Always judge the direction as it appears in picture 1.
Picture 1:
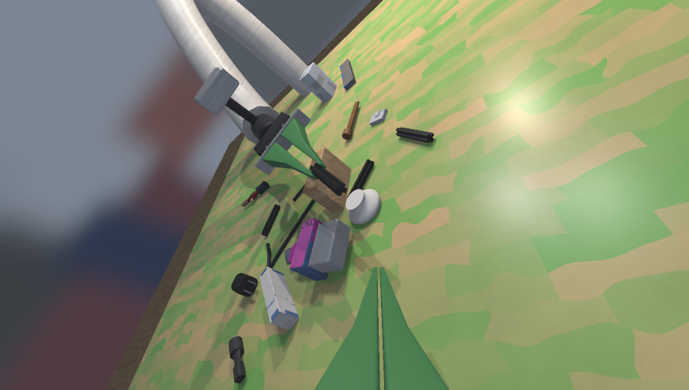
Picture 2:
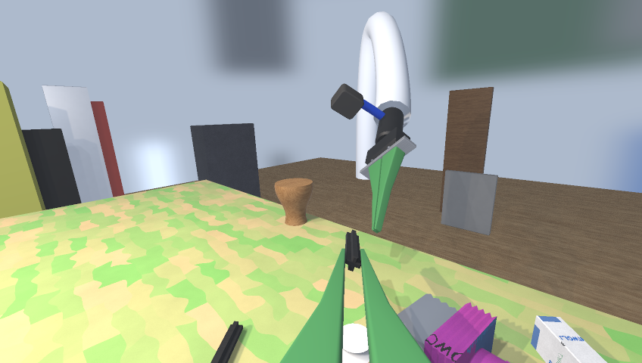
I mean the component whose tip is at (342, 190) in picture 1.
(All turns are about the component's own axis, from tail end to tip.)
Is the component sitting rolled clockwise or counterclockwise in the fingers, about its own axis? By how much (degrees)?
Counterclockwise, 20 deg
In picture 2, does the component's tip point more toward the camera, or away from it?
Away
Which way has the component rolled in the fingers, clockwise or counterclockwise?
Counterclockwise
